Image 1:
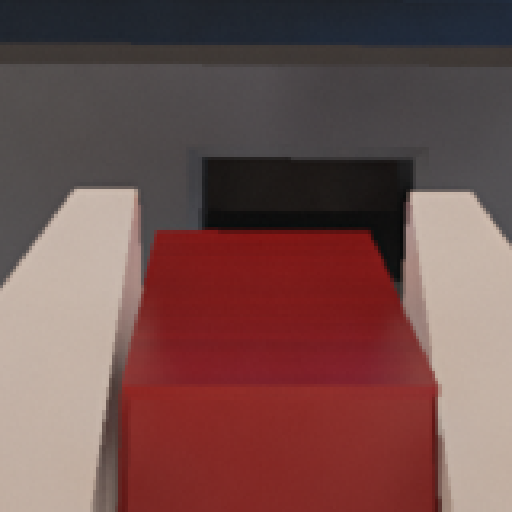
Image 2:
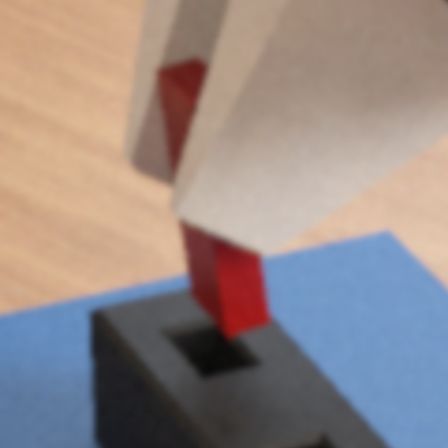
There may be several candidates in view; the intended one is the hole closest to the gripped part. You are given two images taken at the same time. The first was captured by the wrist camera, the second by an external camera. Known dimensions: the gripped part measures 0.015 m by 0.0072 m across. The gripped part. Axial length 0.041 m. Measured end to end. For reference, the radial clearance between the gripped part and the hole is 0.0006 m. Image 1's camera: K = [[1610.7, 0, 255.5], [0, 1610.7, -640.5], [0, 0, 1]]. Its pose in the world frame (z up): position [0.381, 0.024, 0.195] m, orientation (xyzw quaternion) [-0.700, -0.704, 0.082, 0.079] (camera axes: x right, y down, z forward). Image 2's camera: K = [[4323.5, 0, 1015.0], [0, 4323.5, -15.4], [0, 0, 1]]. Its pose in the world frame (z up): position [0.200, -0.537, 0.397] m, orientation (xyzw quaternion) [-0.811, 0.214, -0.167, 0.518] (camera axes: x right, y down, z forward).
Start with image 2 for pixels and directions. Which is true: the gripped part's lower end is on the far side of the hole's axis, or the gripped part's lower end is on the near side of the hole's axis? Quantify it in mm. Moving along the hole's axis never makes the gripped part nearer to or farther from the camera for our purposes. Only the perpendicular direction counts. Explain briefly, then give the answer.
Image 2: tip at (231, 312), hole at (210, 346)
Image 1: tip at (261, 288), hole at (308, 222)
Let g be the gap along the axis, d the offset away from image 2's camera, and s the offset to the right in image 2
s ≈ 3.4 mm
In image 2 it looks 5.1 mm out along the axis: 0.88 g + 0.48 d = 5.1
In image 1 it looks -3.7 mm across the axis (right is positive): 0.89 d - 0.46 s = -3.7
Solving: g = 7.1 mm, d = -2.4 mm
Final answer: Near side, 2.4 mm
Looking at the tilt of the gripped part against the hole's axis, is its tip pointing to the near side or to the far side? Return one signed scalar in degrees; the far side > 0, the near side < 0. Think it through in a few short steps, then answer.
If it were straight, the gripped part would be seen about 62° from end-on
It's seen about 61° from end-on
Its back end leans 62 - 61 = 1° to the near side, so its tip points to the far side
Final answer: 1
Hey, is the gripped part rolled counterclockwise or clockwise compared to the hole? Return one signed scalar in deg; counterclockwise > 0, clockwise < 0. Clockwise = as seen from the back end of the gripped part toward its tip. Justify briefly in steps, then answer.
Across its tip, its midline runs from (212, 318) to (250, 306)
Matched to the hole, that would run from (212, 318) to (250, 306)
So it's rolled about 0°
Final answer: 0
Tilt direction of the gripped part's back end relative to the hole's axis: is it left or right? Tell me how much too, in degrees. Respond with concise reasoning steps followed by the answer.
Tip at (231, 312)
30 mm back along its center line: (205, 143)
If it were straight, that would be at (226, 139)
The difference has a component of 21.5 px left
At about 6.67 px/mm, that's 21.5 / 6.67 = 3.2 mm
Its back end leans asin(3.2 / 30) = 6° that way, so its tip points right
Final answer: Left, 6 deg
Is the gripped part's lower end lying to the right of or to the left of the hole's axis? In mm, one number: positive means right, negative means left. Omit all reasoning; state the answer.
3.4
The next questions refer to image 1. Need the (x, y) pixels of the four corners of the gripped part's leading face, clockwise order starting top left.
(162, 237), (360, 238), (362, 339), (160, 339)
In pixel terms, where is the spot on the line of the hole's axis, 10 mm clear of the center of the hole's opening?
(312, 265)
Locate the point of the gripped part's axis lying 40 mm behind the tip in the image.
(280, 472)
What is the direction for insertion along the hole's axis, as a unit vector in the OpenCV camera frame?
[0.00, 0.23, 0.97]
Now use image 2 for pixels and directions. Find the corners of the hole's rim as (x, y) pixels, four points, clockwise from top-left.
(165, 330), (216, 318), (255, 363), (204, 375)
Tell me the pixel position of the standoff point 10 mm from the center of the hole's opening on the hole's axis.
(208, 290)
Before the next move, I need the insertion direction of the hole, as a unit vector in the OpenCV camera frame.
[-0.05, 0.91, 0.41]
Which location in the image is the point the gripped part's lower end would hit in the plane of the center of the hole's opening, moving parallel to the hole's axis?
(232, 353)
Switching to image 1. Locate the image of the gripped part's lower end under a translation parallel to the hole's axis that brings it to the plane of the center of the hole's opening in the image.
(261, 255)
